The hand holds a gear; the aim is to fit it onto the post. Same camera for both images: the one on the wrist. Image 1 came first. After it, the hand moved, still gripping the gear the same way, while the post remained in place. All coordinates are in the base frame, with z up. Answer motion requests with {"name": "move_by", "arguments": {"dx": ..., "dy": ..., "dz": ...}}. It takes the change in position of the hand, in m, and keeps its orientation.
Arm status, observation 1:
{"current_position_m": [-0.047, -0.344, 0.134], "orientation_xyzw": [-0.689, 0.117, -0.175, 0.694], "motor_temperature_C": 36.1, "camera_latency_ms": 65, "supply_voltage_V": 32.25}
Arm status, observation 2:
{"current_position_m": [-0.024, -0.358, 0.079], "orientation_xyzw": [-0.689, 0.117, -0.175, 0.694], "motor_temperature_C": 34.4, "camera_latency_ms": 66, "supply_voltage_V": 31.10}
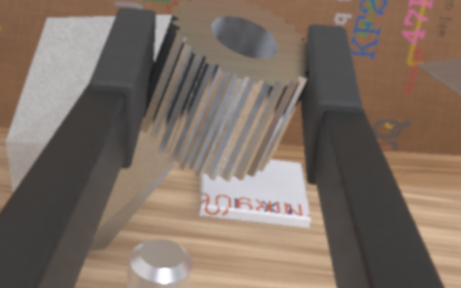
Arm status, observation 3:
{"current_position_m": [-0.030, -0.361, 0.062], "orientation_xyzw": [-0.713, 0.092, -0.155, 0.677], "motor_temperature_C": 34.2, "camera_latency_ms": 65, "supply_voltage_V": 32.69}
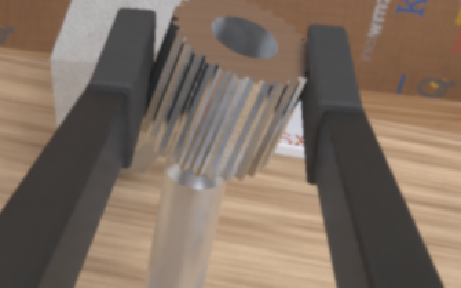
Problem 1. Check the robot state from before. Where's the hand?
[-0.030, -0.361, 0.062]
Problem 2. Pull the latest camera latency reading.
65 ms
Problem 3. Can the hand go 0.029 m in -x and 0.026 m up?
{"name": "move_by", "arguments": {"dx": -0.029, "dy": 0.000, "dz": 0.026}}
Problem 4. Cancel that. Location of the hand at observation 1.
[-0.047, -0.344, 0.134]
